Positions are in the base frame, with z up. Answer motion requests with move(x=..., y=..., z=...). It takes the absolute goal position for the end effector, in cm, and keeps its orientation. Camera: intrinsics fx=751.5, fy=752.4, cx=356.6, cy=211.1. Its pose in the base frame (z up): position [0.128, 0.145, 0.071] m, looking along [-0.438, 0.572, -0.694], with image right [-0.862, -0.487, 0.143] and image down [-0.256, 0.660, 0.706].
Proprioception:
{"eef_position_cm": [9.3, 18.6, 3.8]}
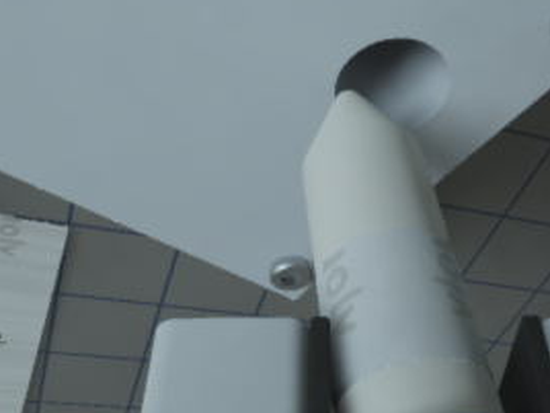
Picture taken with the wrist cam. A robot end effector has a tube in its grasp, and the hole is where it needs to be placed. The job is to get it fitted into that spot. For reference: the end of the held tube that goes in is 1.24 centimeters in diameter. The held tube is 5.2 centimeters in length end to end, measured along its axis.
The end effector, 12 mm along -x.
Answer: move(x=8.1, y=18.6, z=3.8)

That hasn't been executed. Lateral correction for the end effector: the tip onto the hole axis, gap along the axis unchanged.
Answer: move(x=8.8, y=18.4, z=3.8)
